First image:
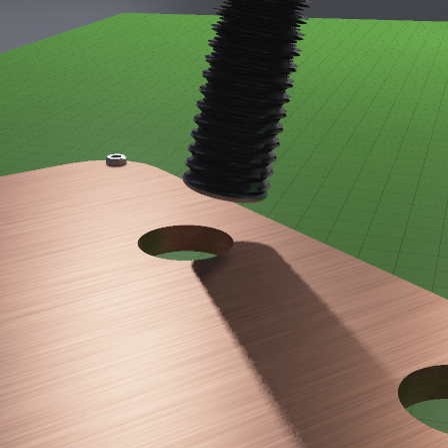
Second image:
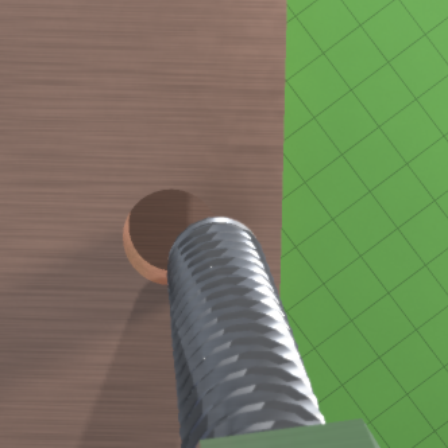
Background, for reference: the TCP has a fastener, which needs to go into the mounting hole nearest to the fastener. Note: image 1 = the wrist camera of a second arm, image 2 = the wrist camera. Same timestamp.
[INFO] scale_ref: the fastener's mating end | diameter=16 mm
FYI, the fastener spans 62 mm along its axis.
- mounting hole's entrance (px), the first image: (185, 241)
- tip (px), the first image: (224, 188)
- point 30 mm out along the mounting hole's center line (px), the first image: (183, 68)
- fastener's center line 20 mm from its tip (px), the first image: (248, 75)
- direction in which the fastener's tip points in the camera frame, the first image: [-0.18, 0.90, 0.40]
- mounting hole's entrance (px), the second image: (171, 237)
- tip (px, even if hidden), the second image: (214, 260)
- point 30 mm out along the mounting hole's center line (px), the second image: (141, 332)
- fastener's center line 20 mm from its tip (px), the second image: (231, 338)
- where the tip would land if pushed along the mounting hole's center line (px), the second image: (217, 239)
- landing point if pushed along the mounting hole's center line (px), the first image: (224, 232)
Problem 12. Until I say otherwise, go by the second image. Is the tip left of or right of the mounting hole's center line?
right
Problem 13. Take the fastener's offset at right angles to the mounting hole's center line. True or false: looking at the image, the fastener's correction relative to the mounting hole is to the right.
False
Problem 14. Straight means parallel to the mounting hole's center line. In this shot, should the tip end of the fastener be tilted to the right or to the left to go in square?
It should be tilted to the right.
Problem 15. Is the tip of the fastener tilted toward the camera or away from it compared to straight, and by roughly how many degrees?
Toward the camera, 2.5°
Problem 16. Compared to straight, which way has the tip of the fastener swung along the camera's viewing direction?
Toward the camera
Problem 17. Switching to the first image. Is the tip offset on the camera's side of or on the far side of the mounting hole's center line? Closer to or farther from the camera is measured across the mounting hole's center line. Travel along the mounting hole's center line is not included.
far side
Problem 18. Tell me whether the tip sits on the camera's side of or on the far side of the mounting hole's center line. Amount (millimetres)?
4.5 mm to the far side
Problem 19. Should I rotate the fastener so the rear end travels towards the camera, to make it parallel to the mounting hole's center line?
yes
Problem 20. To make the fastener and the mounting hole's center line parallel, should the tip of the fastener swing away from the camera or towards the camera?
away
